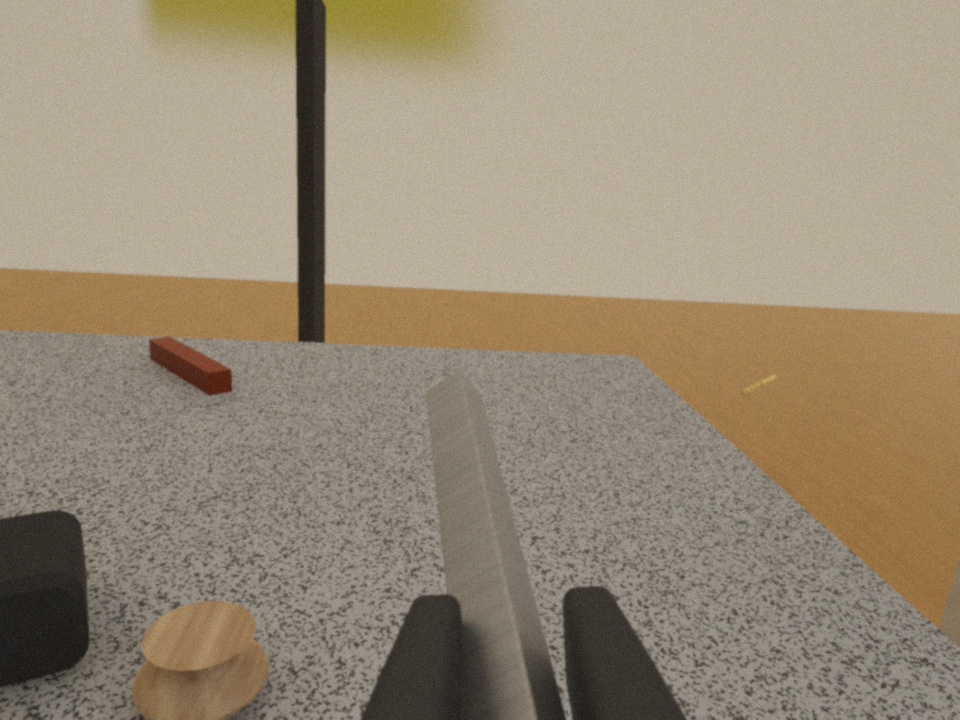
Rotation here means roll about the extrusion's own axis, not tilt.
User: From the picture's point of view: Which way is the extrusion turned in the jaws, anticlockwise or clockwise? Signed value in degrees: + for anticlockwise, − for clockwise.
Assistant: 29
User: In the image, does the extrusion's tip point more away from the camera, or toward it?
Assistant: away
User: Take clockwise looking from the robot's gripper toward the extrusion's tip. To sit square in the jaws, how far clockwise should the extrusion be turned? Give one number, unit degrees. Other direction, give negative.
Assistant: 29
